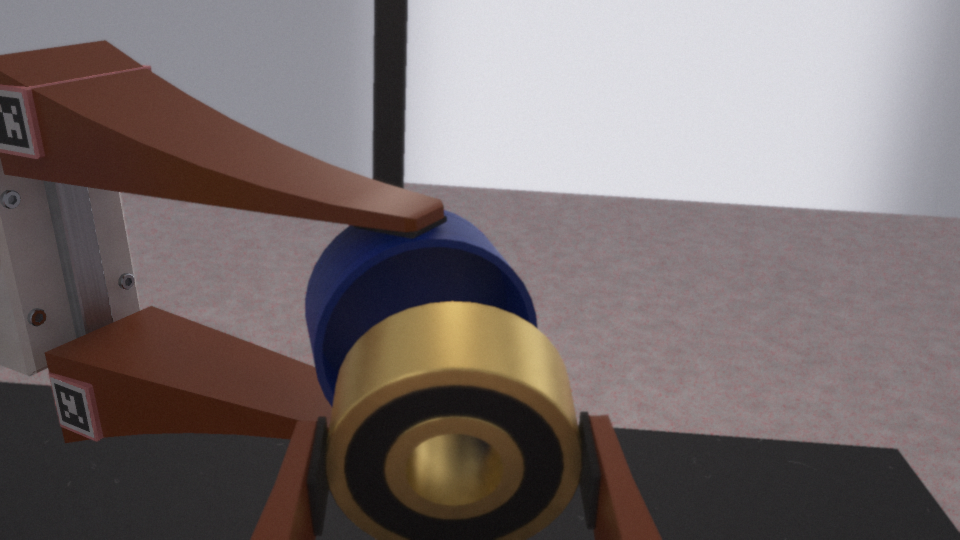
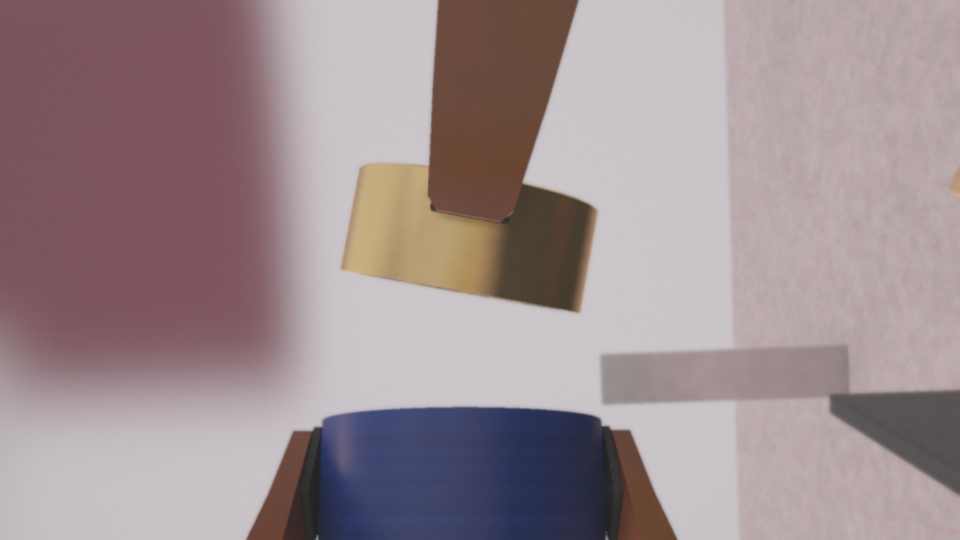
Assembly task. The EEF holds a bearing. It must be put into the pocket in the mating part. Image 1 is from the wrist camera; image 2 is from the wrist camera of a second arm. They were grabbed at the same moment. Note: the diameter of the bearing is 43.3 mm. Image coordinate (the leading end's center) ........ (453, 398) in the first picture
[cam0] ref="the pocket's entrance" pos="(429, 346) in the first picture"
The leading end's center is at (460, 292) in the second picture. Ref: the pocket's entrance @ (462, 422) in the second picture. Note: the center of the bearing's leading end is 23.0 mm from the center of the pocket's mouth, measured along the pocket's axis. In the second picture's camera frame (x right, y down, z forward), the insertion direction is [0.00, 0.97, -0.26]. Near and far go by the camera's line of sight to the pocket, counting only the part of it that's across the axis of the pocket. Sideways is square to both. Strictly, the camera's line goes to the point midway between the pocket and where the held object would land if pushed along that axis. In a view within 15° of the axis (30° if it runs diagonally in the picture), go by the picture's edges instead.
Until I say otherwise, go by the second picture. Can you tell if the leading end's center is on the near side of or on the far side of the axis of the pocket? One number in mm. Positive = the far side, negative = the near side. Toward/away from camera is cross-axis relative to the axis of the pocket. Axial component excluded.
-0.2

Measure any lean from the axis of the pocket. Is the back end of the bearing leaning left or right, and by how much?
Right, 10.3°

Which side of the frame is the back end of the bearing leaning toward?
Right

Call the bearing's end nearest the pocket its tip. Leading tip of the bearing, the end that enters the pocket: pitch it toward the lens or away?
Toward the lens

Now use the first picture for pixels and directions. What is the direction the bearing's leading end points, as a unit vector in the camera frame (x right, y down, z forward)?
[-0.03, -0.53, 0.85]

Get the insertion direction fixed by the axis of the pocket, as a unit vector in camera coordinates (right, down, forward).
[-0.26, -0.35, 0.90]

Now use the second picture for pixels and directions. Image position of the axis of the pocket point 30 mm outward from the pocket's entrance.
(462, 254)

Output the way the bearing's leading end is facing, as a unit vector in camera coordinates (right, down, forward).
[-0.18, 0.98, -0.04]

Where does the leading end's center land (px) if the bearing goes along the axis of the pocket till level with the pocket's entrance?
(460, 421)

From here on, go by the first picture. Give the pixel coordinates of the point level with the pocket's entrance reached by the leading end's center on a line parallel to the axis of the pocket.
(428, 345)
